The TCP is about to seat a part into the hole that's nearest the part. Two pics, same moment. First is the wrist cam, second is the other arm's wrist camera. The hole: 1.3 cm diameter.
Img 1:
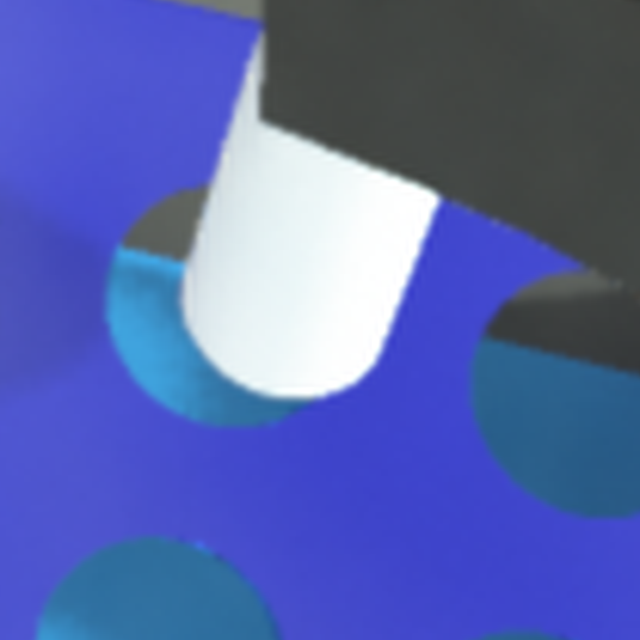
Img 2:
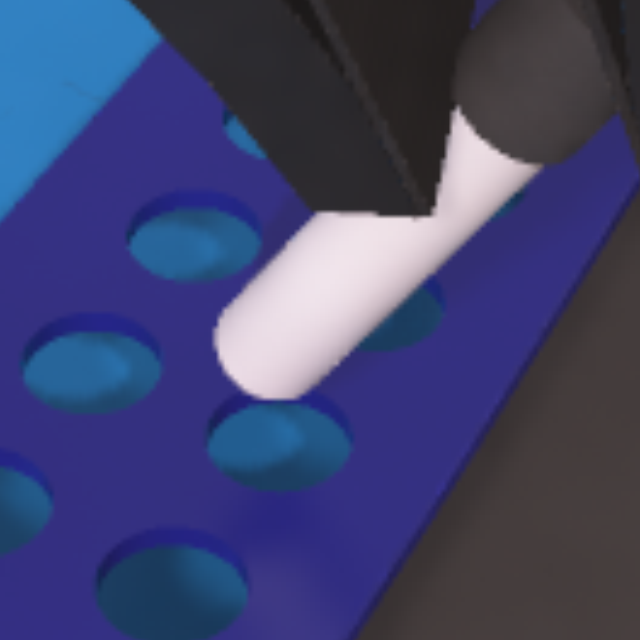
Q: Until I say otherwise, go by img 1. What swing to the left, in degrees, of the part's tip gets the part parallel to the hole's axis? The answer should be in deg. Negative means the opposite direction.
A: -5
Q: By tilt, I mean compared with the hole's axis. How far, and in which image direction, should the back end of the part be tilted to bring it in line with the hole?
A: 5° to the left
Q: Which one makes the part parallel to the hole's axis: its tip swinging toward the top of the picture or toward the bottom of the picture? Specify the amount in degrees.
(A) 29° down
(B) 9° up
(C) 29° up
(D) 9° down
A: C
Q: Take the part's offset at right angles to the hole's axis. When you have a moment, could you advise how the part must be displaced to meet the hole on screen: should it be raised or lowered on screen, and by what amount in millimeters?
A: Raised, 1.3 mm
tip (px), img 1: (278, 318)
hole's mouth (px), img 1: (230, 303)
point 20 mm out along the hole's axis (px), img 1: (286, 284)
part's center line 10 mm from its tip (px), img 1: (315, 211)
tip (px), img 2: (263, 353)
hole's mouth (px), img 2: (279, 436)
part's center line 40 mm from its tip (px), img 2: (508, 106)
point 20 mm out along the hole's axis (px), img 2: (281, 278)
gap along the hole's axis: 11.3 mm
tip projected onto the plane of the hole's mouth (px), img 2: (262, 440)
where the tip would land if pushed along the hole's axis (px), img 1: (246, 328)
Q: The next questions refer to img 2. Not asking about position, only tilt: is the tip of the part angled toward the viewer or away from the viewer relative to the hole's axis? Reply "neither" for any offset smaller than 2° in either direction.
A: away
